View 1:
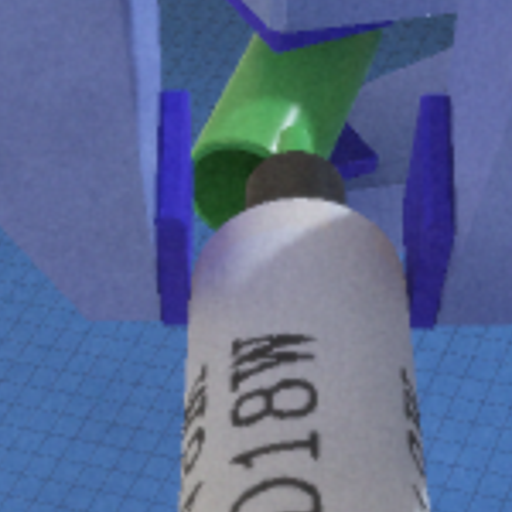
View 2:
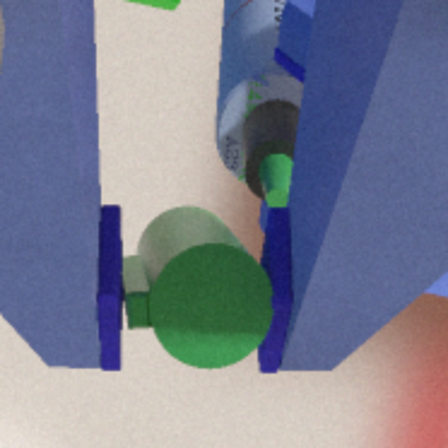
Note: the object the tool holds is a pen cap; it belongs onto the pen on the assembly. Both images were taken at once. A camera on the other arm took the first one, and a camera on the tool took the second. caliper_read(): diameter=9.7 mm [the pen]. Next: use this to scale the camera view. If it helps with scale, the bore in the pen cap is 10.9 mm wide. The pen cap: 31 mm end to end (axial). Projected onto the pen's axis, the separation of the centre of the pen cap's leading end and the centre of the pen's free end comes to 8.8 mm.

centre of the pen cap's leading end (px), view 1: (242, 194)
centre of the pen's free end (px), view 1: (293, 139)
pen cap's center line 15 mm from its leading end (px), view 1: (285, 107)
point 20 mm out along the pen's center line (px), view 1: (291, 34)
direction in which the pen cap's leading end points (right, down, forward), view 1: [-0.30, 0.77, -0.57]
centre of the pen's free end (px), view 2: (277, 199)
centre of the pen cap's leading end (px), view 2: (185, 258)
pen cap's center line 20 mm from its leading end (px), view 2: (201, 287)
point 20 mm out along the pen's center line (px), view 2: (280, 270)
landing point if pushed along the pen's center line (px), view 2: (188, 228)
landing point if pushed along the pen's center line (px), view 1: (241, 244)

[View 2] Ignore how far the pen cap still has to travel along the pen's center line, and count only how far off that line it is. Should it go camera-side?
Yes.

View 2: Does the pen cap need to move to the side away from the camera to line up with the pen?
No

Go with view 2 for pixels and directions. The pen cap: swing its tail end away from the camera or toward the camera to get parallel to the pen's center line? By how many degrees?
17 degrees away

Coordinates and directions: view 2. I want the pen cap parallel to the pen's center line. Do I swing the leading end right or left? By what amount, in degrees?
7 degrees right

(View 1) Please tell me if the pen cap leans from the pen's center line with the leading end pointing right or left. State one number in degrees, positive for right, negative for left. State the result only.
-17

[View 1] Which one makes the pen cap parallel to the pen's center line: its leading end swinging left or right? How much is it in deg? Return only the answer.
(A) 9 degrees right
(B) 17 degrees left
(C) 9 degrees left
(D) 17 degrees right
D
